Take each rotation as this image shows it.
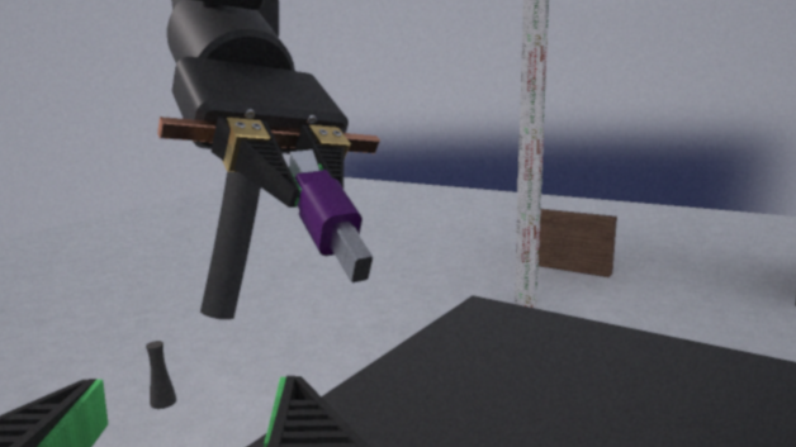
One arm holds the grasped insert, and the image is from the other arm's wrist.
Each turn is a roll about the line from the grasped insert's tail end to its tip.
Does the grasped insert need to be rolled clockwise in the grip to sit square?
Yes
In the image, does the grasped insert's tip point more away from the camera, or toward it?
Toward
